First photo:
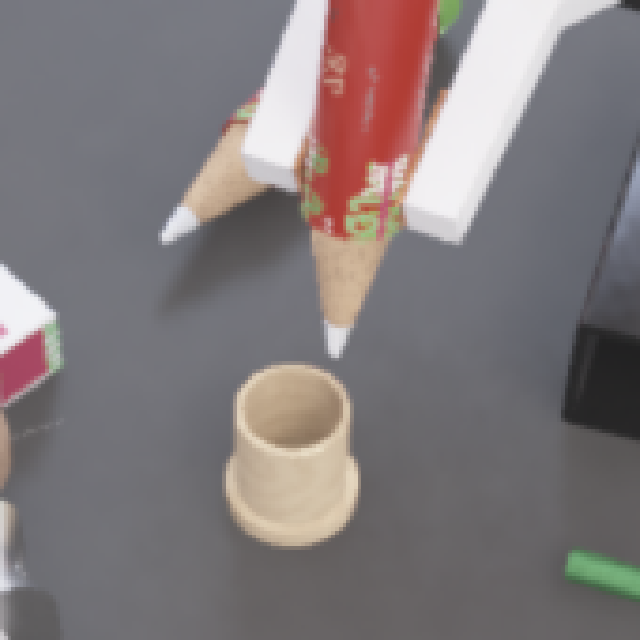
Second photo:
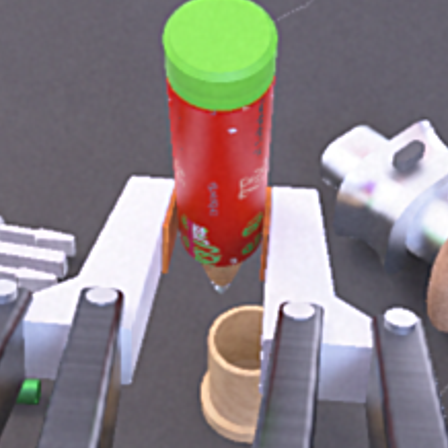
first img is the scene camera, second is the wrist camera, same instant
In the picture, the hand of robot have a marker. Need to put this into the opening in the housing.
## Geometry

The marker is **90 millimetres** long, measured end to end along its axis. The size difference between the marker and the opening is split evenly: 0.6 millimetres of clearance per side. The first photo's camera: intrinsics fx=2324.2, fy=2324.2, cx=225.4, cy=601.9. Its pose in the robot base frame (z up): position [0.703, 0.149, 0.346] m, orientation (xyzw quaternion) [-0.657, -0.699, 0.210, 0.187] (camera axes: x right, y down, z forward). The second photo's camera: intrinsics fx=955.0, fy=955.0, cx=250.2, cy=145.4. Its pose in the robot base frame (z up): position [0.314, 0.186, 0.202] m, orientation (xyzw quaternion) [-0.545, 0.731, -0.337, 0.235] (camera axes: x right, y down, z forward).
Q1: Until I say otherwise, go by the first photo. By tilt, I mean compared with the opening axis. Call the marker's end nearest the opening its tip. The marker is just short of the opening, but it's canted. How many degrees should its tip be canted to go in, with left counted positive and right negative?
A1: -4.7°

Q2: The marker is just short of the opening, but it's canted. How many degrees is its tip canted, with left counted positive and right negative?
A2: +4.7°

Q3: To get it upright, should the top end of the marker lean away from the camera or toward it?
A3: toward

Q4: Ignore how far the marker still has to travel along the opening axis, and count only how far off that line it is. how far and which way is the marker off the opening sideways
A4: 7.0 mm right

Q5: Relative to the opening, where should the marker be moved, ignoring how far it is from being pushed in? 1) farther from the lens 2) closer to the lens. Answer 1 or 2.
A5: 1

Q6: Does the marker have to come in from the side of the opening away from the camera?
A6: No
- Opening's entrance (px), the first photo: (292, 408)
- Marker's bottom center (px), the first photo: (334, 352)
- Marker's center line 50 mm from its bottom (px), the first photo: (369, 99)
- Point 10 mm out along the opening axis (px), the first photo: (293, 373)
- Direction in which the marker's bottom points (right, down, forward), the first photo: [-0.08, 0.72, 0.68]
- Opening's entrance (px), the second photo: (251, 338)
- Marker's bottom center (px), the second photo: (221, 289)
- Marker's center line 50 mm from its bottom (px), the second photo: (221, 174)
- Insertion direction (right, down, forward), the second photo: [-0.02, 0.75, 0.66]
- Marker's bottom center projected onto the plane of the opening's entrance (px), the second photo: (221, 339)
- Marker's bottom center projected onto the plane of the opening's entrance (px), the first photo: (331, 418)
